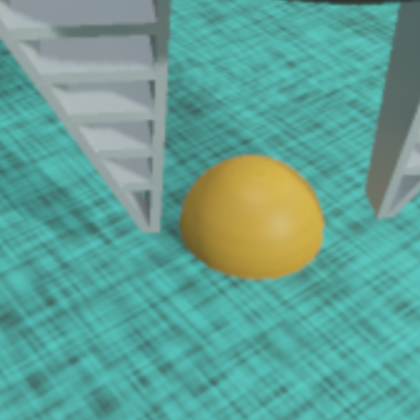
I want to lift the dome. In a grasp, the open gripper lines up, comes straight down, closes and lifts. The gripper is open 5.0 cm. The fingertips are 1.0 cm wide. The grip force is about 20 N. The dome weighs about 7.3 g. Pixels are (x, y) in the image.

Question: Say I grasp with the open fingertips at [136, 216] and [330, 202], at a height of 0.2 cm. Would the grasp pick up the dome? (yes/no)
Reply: yes
